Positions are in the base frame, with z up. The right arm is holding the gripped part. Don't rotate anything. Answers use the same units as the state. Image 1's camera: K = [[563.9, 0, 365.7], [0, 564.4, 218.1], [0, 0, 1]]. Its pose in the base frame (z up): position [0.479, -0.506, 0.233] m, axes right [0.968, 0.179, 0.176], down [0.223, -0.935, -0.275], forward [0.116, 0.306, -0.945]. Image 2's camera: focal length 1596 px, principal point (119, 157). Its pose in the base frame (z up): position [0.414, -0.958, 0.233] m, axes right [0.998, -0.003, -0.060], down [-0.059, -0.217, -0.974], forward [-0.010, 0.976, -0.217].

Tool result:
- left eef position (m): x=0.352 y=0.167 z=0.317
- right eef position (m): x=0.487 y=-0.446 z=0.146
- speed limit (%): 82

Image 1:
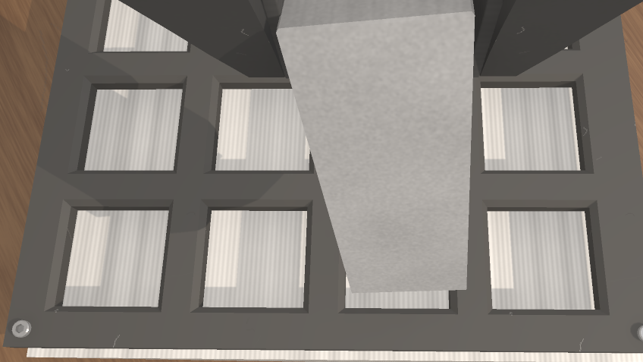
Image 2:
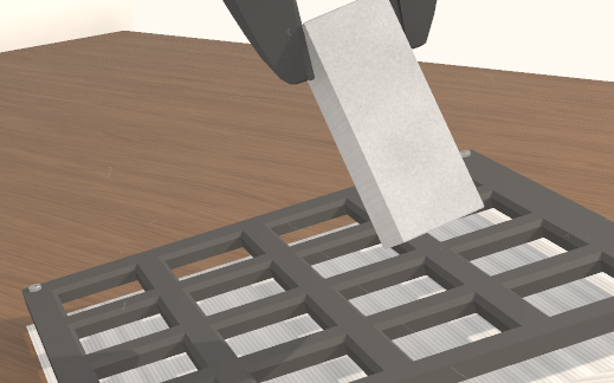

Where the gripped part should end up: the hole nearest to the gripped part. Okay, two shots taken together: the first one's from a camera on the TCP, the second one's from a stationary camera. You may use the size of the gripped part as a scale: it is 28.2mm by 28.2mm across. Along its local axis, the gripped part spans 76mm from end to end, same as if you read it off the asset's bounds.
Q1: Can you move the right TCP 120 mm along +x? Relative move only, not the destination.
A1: x=0.120 y=0.000 z=0.000
